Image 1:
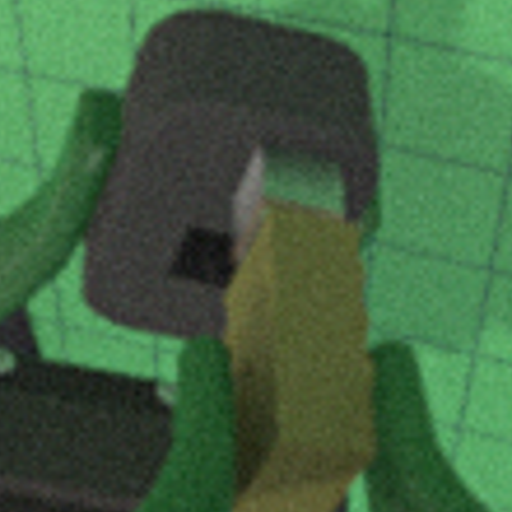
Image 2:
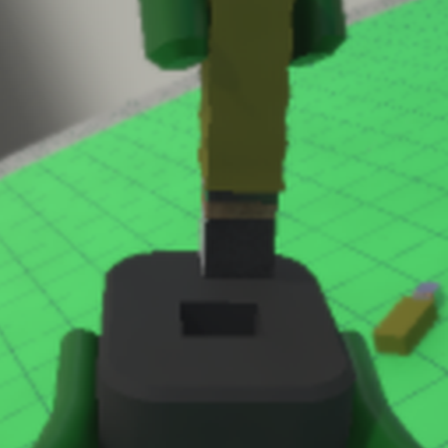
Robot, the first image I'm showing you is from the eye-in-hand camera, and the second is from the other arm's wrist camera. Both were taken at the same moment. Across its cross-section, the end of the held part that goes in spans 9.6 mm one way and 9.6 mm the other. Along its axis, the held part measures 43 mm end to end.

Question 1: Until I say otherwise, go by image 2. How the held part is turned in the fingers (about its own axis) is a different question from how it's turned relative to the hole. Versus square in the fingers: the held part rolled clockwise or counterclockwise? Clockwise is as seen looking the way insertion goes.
Clockwise
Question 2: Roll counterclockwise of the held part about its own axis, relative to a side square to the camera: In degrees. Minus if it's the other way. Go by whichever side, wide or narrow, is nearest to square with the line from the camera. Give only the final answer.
6.6
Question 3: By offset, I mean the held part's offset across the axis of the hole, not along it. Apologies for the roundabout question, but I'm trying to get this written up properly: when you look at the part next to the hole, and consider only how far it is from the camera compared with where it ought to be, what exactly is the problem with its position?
It's too far from the camera
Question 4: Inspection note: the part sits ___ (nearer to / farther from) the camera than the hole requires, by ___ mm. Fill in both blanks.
Farther from, 18 mm
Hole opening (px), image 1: (215, 259)
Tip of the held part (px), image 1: (286, 176)
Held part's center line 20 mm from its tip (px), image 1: (292, 306)
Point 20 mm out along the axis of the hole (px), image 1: (214, 387)
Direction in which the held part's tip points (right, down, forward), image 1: [0.02, -0.83, 0.56]
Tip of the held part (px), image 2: (235, 266)
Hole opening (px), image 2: (221, 319)
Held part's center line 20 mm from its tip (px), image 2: (240, 129)
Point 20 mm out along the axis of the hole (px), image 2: (227, 165)
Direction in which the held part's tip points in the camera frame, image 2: [0.00, 0.87, 0.50]
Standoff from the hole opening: 0 mm
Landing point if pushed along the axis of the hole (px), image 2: (235, 267)
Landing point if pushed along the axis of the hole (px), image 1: (286, 175)
